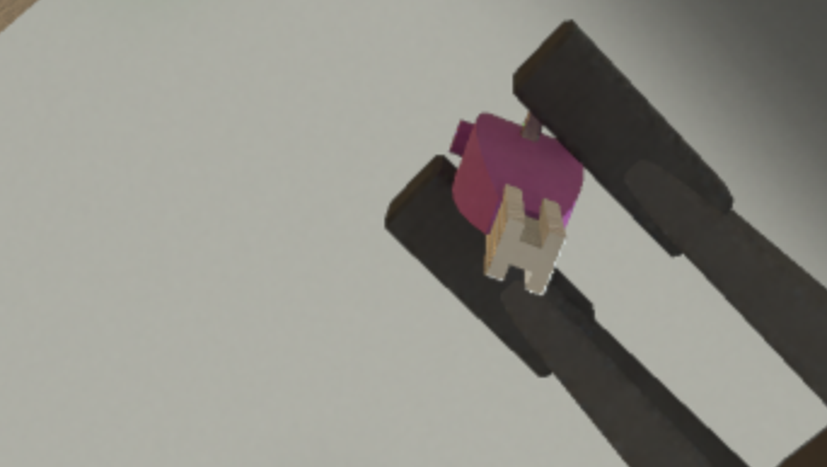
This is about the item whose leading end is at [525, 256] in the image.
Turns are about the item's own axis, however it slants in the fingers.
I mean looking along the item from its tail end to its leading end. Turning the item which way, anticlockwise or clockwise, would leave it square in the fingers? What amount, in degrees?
24.2 degrees anticlockwise
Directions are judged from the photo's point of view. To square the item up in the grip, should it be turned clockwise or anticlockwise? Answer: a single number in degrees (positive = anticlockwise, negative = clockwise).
-24.2
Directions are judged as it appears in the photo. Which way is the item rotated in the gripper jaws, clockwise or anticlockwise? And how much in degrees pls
24.2 degrees anticlockwise
